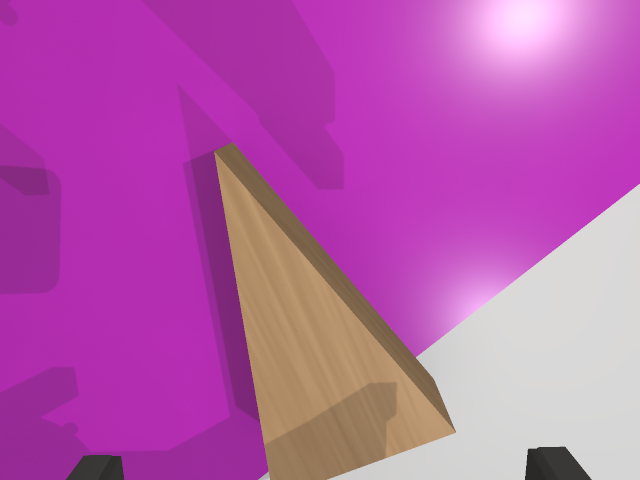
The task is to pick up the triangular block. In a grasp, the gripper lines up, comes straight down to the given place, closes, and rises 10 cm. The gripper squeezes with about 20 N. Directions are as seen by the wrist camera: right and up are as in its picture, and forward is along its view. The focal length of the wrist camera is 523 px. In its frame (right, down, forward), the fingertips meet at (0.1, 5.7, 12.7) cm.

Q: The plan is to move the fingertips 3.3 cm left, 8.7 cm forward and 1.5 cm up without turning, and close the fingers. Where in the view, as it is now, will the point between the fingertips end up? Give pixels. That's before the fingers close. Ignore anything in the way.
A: (242, 341)

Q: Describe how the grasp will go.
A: A finger hits the triangular block on the way in.

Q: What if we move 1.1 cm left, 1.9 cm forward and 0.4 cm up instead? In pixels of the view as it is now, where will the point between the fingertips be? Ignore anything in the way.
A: (284, 427)

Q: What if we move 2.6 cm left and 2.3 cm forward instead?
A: (233, 438)

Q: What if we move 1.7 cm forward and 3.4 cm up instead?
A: (324, 320)

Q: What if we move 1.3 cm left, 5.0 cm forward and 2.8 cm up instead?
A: (285, 323)

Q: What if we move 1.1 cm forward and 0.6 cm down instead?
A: (324, 479)

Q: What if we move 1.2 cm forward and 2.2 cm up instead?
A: (324, 371)

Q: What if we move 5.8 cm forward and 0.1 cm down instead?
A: (322, 404)
